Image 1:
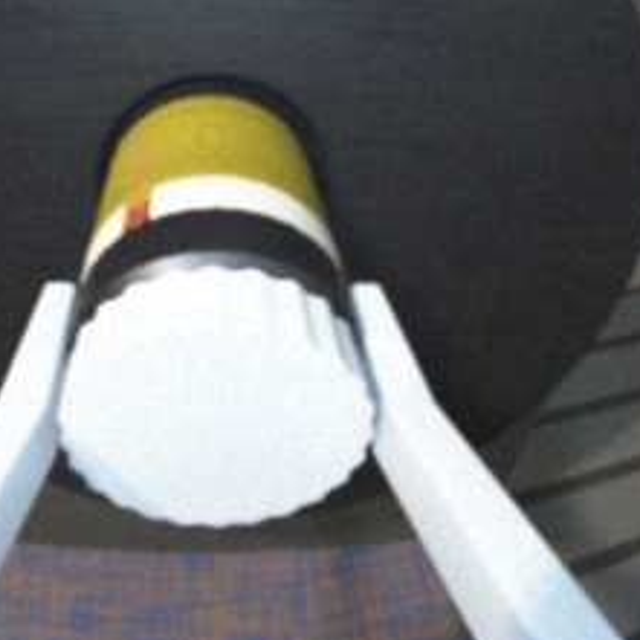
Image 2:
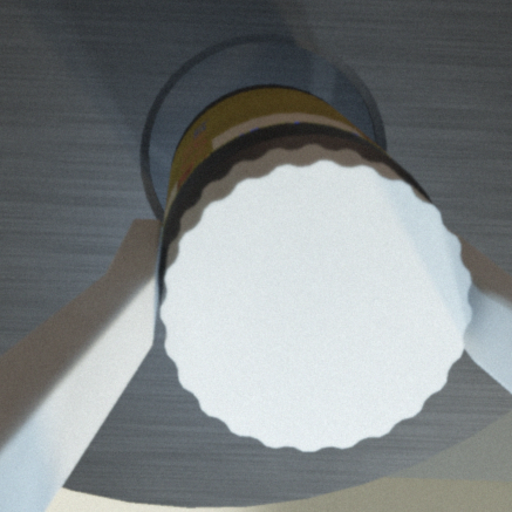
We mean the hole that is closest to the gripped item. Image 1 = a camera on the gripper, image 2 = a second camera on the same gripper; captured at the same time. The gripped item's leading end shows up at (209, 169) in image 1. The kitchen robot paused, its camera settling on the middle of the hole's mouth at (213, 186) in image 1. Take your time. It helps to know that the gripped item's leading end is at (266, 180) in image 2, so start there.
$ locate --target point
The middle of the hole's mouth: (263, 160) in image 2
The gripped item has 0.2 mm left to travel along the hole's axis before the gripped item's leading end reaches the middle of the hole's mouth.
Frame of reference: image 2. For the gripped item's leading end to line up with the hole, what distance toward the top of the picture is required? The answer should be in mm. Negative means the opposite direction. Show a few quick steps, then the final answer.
Leading end at (266, 180), hole at (263, 160)
Gap along the axis ≈ 0.2 mm
Pushed straight in, it lands at (266, 180)
Its miss has a component of 20.0 px toward the bottom of the picture
Scale that way ≈ 4.14 px/mm
Offset = 20.0 / 4.14 = 4.8 mm
Final answer: 4.8
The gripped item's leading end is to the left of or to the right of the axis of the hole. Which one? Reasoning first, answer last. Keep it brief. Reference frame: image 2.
Leading end at (266, 180), hole at (263, 160)
Gap along the axis ≈ 0.2 mm
Pushed straight in, it lands at (266, 180)
Its miss has a component of 3.6 px to the right
Scale that way ≈ 4.22 px/mm
Offset = 3.6 / 4.22 = 0.9 mm
Final answer: Right
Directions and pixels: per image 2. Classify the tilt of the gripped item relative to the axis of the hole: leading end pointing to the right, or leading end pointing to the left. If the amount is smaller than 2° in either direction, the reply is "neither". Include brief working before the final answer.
Leading end at (266, 180)
50 mm back along its center line: (290, 243)
If it were straight, that would be at (290, 243)
The difference has a component of 0.2 px to the right
At about 5.57 px/mm, that's 0.2 / 5.57 = 0.0 mm
Its rear end leans asin(0.0 / 50) = 0° that way
Final answer: neither
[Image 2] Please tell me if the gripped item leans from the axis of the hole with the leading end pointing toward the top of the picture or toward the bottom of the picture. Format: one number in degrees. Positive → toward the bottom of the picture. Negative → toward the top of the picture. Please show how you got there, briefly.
Leading end at (266, 180)
50 mm back along its center line: (290, 243)
If it were straight, that would be at (290, 243)
The difference has a component of 0.0 px toward the bottom of the picture
At about 5.33 px/mm, that's 0.0 / 5.33 = 0.0 mm
Its rear end leans asin(0.0 / 50) = 0° that way
Final answer: 0
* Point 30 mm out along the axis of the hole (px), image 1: (216, 256)
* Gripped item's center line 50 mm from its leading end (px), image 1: (212, 298)
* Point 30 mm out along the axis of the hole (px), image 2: (275, 190)
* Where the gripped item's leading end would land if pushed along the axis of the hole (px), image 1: (209, 169)
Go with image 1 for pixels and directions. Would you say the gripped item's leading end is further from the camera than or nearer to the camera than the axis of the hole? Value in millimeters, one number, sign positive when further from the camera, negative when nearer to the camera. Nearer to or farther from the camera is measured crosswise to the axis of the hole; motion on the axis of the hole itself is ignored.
-4.8
